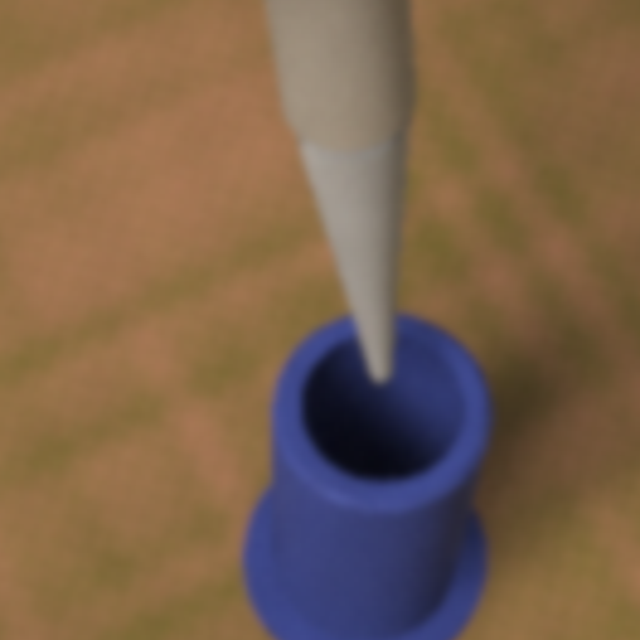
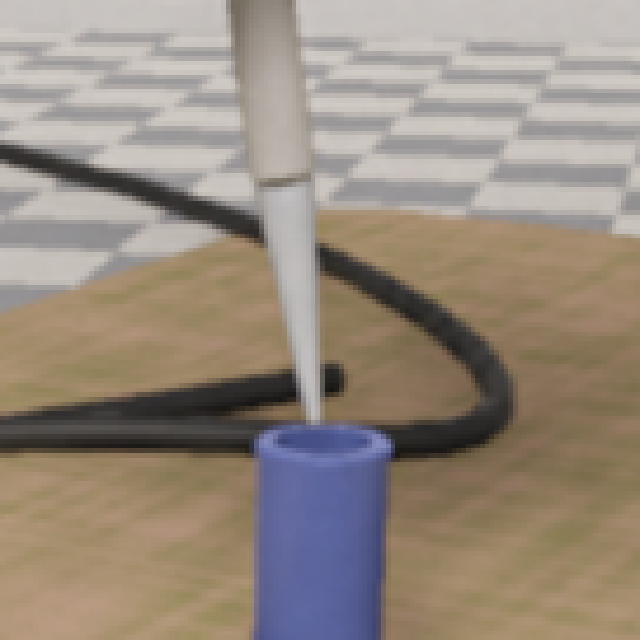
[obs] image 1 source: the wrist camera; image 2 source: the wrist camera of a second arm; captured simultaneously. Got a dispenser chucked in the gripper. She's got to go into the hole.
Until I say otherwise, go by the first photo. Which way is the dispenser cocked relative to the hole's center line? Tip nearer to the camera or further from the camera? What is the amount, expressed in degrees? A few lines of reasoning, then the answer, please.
If it were straight, the dispenser would be seen about 26° from end-on
It's seen about 32° from end-on
Its rear end leans 32 - 26 = 6° further from the camera, so its tip points nearer to the camera
Answer: 6° nearer
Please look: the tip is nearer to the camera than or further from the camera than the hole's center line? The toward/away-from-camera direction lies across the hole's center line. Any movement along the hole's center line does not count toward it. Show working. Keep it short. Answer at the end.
The first photo: tip at (381, 371), hole at (382, 406)
The second photo: tip at (314, 421), hole at (323, 441)
Let g be the gap along the axis, d the offset away from the first photo's camera, and s the offset to the right in the first photo
s ≈ -0.2 mm
In the first photo it looks 1.9 mm out along the axis: 0.42 g + 0.91 d = 1.9
In the second photo it looks 1.8 mm out along the axis: 0.96 g + 0.24 d + 0.13 s = 1.8
Solving: g = 1.6 mm, d = 1.4 mm
Answer: Further
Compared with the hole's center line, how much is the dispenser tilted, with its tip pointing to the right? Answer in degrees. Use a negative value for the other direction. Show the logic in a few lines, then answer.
Tip at (381, 371)
20 mm back along its center line: (355, 145)
If it were straight, that would be at (402, 182)
The difference has a component of 51.3 px to the left
At about 21.42 px/mm, that's 51.3 / 21.42 = 2.4 mm
Its rear end leans asin(2.4 / 20) = 7° that way, so its tip points to the right
Answer: 7
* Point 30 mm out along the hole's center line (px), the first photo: (416, 107)
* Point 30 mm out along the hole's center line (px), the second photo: (332, 117)
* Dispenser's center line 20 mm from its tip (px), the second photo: (287, 210)
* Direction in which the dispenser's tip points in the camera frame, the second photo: [0.15, 0.94, 0.32]
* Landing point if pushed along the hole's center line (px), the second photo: (314, 437)
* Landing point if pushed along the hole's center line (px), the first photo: (380, 383)
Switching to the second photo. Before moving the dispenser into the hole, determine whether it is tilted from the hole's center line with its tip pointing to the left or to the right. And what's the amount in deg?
9° right
